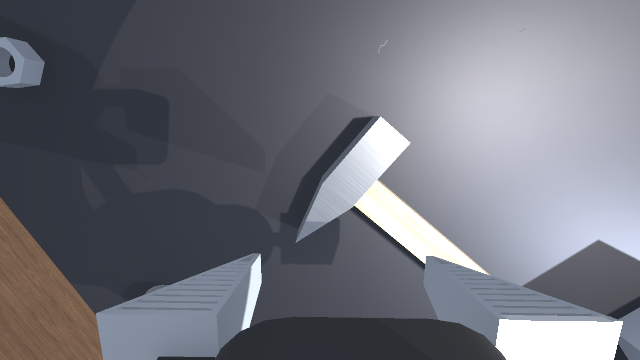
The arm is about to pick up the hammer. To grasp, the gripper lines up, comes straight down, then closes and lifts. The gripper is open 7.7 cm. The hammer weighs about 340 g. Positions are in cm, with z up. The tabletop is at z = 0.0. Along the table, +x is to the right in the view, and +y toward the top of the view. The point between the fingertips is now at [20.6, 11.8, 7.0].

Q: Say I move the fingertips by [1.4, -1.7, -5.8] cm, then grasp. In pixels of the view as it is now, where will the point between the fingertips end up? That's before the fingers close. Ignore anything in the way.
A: [358, 250]

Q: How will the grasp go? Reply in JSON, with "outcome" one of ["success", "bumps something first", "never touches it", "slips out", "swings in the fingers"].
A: {"outcome": "bumps something first"}

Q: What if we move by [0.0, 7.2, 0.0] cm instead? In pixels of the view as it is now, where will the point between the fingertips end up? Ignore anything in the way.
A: [345, 113]

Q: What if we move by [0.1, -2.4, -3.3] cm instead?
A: [340, 279]

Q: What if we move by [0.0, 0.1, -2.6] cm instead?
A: [339, 243]
